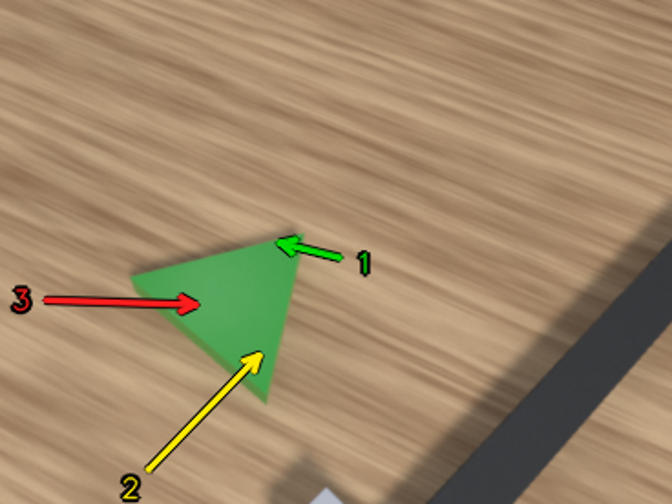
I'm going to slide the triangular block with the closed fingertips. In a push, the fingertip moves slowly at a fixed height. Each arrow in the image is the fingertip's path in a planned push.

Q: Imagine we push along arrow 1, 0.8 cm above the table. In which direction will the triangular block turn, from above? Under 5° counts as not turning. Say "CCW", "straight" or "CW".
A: CCW

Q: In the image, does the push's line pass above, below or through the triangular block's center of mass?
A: Above it

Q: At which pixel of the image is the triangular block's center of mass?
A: (234, 305)

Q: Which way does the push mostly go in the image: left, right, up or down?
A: left

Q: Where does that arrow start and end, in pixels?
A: From (339, 257) to (280, 242)
